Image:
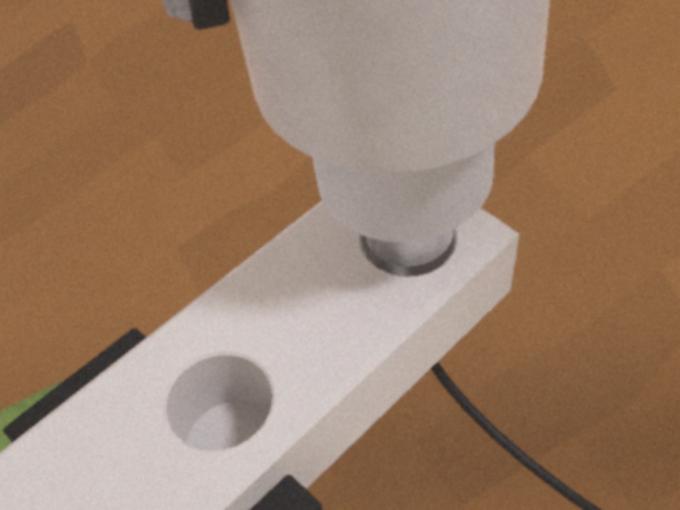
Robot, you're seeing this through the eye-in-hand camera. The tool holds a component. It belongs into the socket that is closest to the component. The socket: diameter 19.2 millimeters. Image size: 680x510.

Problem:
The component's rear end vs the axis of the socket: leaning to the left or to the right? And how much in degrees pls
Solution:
Left, 3°
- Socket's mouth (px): [408, 237]
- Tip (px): [409, 232]
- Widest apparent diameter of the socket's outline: 93 px
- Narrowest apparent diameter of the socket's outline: 73 px
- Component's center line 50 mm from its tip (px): [395, 43]
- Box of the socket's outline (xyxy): [361, 201, 454, 274]
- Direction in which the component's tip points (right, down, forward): [0.06, 0.60, 0.79]
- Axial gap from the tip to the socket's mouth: 1 mm
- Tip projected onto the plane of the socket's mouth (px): [409, 236]
